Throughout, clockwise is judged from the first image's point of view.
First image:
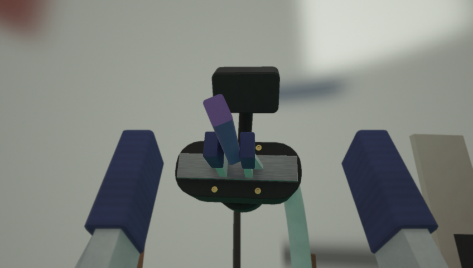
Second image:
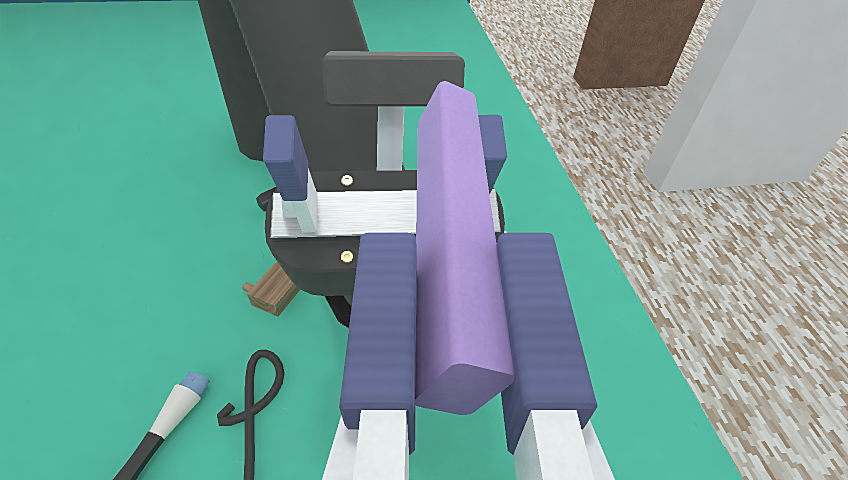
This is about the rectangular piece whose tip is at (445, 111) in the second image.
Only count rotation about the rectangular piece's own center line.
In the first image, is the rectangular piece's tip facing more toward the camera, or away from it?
Toward
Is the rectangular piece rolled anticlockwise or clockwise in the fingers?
Anticlockwise
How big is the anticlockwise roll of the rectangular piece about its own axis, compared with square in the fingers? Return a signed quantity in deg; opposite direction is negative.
25
